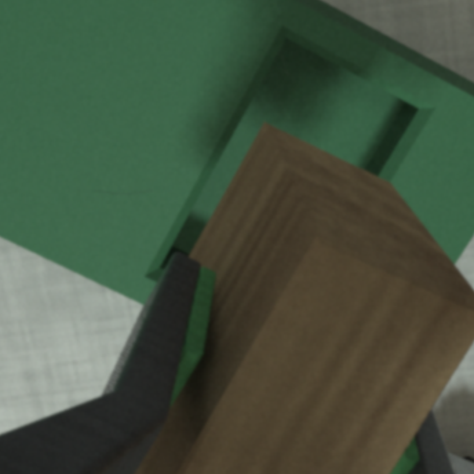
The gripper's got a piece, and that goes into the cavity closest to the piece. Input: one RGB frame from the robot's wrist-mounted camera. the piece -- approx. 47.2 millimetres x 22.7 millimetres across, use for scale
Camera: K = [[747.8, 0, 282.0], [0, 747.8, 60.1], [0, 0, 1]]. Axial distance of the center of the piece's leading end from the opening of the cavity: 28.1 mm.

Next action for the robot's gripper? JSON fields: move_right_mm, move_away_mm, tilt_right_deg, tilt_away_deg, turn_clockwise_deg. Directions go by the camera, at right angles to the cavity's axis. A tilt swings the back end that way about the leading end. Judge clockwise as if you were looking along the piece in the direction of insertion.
{"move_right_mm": 5.0, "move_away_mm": -2.5, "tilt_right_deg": -10, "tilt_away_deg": -1, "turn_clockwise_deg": -1}
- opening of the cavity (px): x=285, y=194
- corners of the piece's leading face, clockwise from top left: x=265, y=125, x=385, y=183, x=244, y=420, x=123, y=377
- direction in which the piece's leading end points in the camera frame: [-0.17, -0.24, 0.95]
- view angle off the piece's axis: 31°
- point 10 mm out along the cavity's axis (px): x=286, y=216
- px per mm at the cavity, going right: 5.2
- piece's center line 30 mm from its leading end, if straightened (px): x=244, y=412
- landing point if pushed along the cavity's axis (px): x=259, y=205
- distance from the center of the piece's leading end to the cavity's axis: 5.6 mm
